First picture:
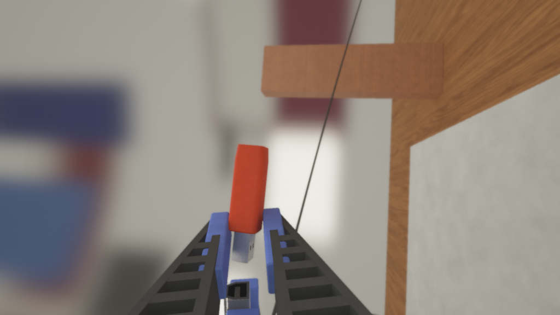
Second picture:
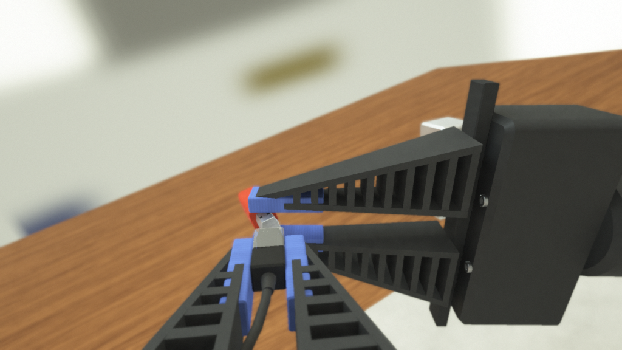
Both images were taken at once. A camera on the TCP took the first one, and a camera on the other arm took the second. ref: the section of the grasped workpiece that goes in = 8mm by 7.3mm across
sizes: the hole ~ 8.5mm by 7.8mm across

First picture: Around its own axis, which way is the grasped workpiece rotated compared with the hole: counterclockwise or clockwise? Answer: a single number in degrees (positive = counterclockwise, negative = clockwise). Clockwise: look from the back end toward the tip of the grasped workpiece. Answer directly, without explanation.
-17
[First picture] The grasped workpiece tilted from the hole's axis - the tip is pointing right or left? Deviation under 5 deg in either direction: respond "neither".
left
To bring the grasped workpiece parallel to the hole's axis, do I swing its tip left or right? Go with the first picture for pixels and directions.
right
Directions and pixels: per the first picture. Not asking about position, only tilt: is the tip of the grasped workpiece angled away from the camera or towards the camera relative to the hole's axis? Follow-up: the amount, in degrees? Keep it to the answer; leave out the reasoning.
16 deg towards
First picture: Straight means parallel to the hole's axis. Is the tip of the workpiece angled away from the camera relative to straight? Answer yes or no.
no
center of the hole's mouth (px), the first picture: [237, 290]
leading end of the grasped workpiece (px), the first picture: [242, 259]
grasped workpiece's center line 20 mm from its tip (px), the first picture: [247, 210]
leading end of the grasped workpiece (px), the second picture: [270, 226]
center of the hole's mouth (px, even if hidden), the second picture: [269, 239]
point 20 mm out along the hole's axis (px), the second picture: [270, 216]
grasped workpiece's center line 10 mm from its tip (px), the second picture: [265, 219]
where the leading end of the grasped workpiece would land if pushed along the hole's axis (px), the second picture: [270, 244]
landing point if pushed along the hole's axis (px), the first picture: [242, 289]
